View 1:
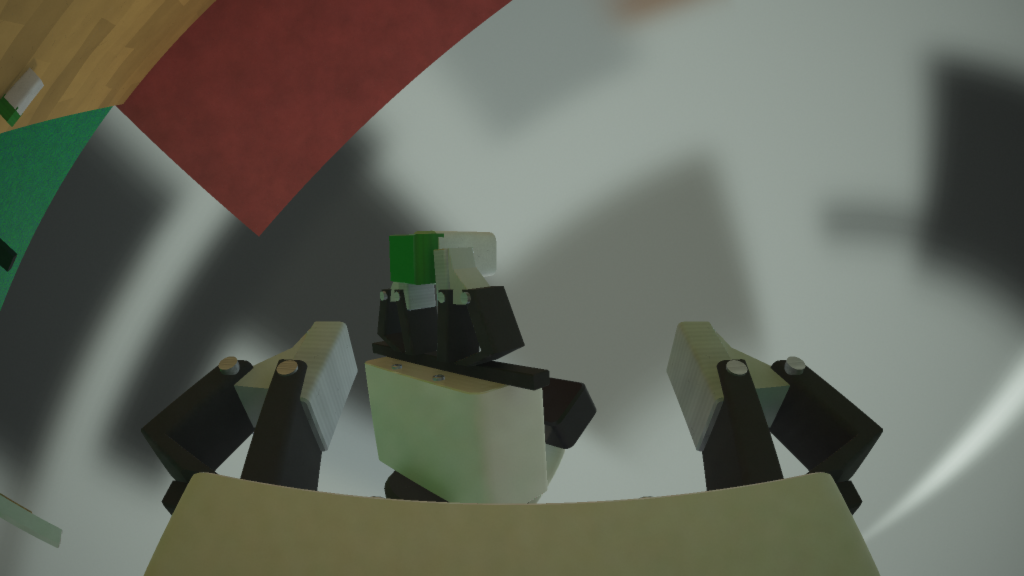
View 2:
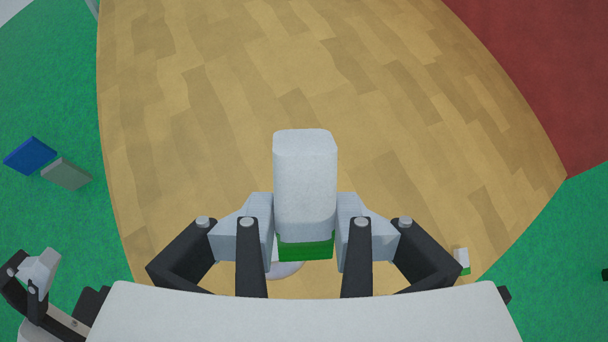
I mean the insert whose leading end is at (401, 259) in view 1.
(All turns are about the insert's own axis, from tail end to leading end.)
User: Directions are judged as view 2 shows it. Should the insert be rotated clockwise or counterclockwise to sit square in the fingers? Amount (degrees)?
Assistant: 5° clockwise
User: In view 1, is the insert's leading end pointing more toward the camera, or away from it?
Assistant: Toward
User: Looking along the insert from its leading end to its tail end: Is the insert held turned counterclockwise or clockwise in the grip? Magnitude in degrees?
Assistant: 5° clockwise
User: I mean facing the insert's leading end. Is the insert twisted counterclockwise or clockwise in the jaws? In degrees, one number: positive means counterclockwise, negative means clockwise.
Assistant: -5
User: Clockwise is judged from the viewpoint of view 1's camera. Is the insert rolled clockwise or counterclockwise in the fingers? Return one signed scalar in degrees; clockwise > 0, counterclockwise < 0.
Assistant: +5
